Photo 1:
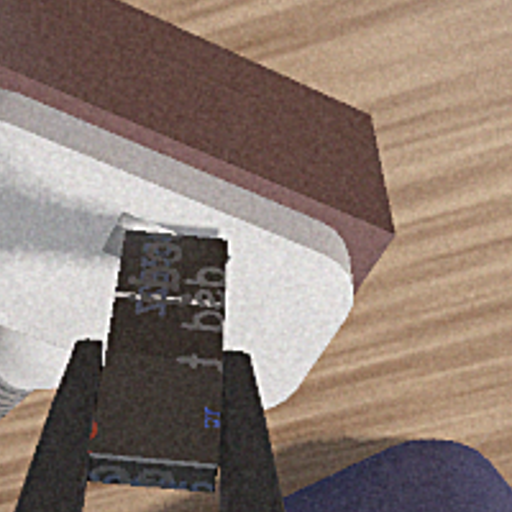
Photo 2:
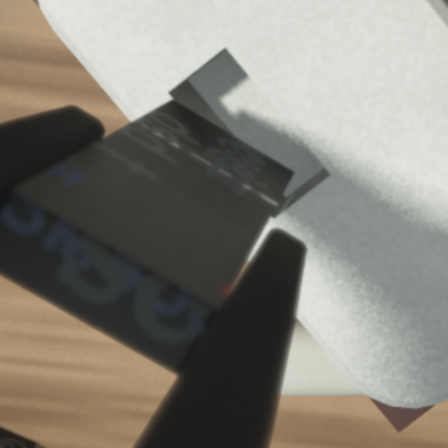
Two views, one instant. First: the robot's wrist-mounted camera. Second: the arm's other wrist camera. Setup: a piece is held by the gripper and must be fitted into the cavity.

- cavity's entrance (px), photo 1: (166, 253)
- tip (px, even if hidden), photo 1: (175, 246)
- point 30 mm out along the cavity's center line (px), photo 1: (155, 362)
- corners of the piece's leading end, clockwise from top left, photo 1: (127, 229), (225, 239), (222, 262), (126, 253)
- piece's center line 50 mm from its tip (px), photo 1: (153, 464)
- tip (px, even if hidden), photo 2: (222, 155)
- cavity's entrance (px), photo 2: (249, 134)
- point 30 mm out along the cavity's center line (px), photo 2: (191, 199)
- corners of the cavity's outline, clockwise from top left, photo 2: (167, 92), (225, 47), (330, 174), (273, 219)
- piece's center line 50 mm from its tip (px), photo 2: (102, 277)
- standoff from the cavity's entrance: 2.5 mm
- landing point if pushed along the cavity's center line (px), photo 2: (226, 150)
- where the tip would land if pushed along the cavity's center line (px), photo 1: (176, 238)
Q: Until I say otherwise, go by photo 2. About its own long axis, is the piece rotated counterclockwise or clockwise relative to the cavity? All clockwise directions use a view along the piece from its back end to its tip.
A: counterclockwise
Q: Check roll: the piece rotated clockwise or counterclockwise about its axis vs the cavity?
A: counterclockwise
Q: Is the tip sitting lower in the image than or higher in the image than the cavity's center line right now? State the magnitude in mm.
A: lower, 2.2 mm
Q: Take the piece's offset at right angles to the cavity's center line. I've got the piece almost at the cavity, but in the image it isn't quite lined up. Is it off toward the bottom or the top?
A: bottom
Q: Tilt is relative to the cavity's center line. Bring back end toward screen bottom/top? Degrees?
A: Toward screen bottom, 3°
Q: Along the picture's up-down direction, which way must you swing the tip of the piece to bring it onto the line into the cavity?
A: Upward
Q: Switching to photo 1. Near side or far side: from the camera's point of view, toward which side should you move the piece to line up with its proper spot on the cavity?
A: Far side
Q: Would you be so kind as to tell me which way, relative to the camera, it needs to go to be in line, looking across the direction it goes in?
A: Away from the camera
